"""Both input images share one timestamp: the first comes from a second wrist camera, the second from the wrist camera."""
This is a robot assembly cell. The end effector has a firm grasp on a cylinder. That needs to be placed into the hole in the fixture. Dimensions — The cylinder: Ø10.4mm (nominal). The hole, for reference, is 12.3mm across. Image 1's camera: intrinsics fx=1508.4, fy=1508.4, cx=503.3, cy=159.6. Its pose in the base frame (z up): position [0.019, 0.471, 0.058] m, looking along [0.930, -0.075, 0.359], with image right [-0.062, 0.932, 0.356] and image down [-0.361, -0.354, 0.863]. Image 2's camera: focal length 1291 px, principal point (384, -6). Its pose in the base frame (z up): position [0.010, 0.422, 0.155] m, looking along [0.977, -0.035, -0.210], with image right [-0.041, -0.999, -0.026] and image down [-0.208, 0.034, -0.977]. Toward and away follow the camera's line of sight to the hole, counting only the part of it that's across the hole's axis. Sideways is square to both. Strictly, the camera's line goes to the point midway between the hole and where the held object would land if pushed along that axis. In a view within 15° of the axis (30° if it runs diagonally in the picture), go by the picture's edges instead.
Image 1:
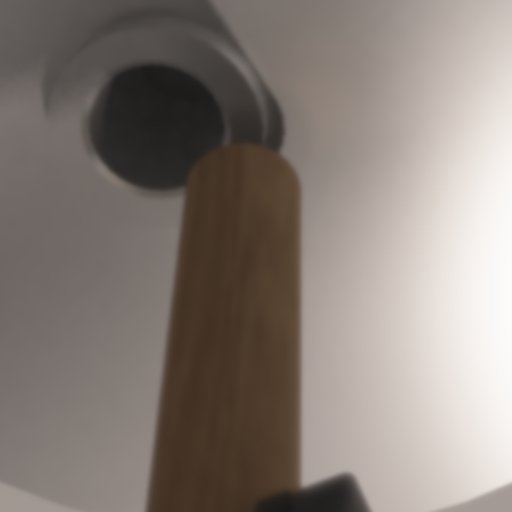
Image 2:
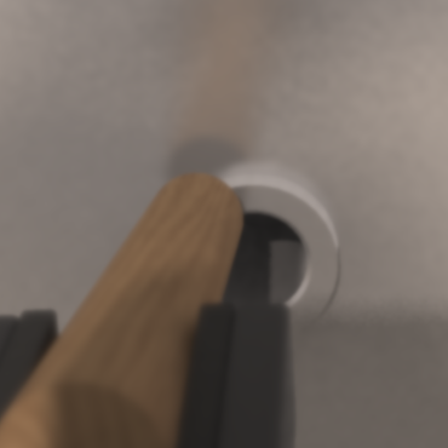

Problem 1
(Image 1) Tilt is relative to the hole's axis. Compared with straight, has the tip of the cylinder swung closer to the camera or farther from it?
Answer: closer
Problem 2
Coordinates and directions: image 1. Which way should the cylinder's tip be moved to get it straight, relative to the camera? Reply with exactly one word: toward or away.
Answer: away
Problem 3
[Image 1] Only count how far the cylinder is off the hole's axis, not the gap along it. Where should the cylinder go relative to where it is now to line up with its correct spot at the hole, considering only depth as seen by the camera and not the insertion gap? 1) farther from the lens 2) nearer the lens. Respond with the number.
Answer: 2
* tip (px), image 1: (243, 192)
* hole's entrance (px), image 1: (156, 130)
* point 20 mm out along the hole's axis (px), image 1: (117, 217)
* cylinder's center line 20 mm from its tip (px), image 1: (235, 326)
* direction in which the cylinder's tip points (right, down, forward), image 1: [-0.11, -0.51, 0.85]
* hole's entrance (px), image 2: (253, 265)
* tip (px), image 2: (196, 219)
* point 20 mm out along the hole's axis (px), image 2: (241, 347)
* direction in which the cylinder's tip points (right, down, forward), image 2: [-0.05, -0.03, 1.00]
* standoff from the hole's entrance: 3.7 mm
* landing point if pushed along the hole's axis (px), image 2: (199, 206)
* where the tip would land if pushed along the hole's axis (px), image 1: (247, 177)
